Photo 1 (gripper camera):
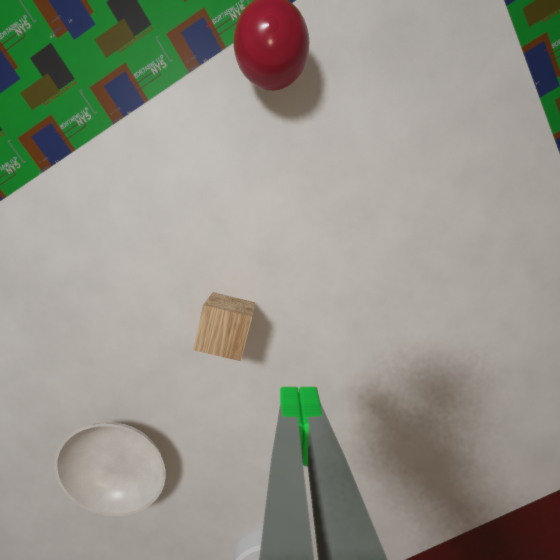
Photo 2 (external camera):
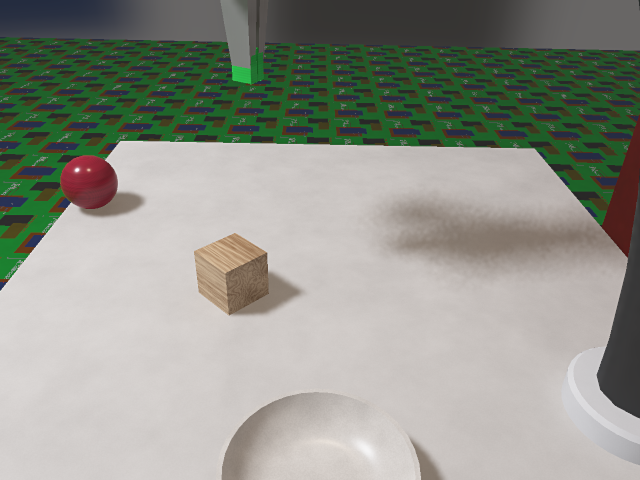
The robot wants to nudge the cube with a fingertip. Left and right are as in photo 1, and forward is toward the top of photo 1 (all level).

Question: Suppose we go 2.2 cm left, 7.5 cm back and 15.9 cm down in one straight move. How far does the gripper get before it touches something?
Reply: All the way
